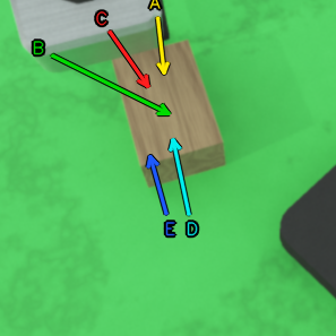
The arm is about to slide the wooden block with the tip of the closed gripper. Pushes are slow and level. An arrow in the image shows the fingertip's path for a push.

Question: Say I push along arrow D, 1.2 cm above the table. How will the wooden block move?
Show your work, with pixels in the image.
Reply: The push goes from (188, 214) to (173, 140).
In the image, it goes mostly up.
The center of mass is at (168, 112).
The push's line passes through the center of mass.
Pushing up, through the center of mass, slides it with almost no turn.
Answer: It slides along with almost no turn.
